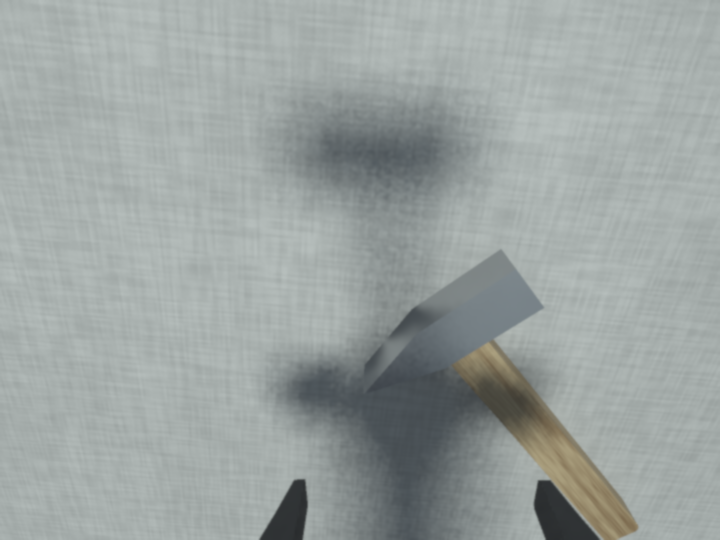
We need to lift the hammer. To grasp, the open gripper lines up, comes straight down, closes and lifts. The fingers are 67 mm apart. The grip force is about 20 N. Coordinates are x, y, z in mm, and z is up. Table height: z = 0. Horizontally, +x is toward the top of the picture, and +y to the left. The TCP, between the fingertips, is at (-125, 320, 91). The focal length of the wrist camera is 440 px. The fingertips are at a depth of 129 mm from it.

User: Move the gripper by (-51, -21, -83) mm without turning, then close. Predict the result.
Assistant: A finger hits the hammer on the way in.

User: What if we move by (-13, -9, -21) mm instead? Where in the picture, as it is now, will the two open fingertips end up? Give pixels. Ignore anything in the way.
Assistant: (343, 466) and (536, 466)

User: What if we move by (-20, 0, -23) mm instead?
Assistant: (318, 475) and (504, 476)
